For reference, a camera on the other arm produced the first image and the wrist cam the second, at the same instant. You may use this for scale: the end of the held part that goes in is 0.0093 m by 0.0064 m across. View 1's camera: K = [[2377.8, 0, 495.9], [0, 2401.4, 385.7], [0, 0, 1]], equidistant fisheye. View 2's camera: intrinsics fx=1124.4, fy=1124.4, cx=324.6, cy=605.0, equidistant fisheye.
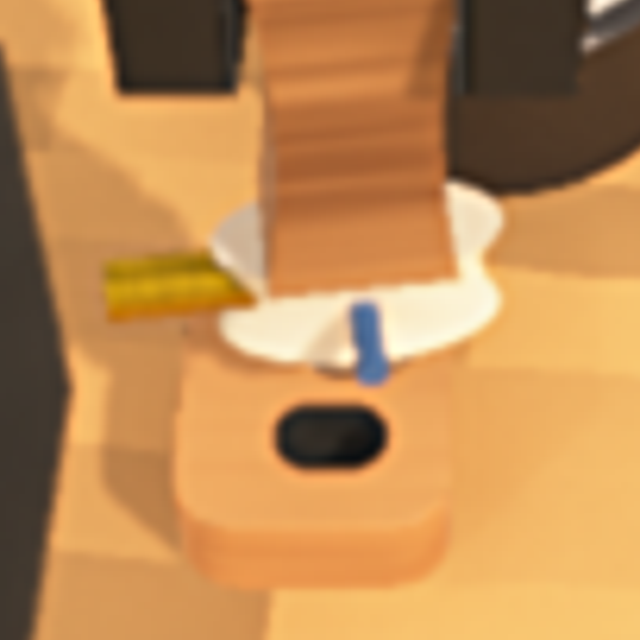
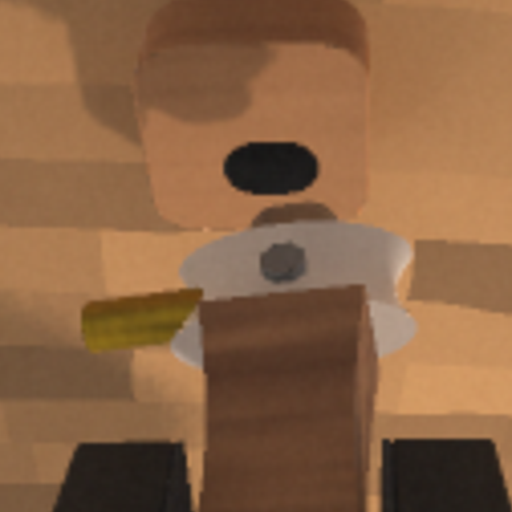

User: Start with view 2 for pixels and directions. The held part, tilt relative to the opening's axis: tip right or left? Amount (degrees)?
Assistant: left, 0.1°

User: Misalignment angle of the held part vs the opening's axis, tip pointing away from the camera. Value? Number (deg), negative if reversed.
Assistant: 0.0

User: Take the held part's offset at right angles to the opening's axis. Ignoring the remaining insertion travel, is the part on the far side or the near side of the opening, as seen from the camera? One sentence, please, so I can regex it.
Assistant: It is on the near side.

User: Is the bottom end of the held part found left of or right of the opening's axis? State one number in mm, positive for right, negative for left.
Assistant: 2.8

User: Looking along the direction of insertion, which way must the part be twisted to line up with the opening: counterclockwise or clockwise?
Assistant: clockwise

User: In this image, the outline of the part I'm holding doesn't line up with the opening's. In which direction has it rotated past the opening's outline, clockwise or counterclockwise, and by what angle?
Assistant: Counterclockwise, 7.4°.
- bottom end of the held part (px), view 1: (360, 351)
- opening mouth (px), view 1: (330, 436)
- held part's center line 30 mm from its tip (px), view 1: (352, 104)
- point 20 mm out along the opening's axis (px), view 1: (322, 291)
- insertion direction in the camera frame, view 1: [-0.02, 0.60, 0.80]
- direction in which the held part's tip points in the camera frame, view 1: [-0.02, 0.60, 0.80]
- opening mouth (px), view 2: (271, 168)
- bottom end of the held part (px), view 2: (295, 224)
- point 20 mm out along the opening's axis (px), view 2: (264, 298)
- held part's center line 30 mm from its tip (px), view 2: (289, 461)
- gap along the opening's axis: 10.6 mm
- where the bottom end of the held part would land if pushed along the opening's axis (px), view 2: (297, 160)
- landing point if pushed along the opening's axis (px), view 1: (363, 425)

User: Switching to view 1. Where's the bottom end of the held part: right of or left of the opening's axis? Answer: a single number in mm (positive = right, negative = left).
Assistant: 3.0

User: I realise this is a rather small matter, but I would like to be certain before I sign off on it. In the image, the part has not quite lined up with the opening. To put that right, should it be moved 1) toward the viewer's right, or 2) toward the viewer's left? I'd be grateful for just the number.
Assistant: 2
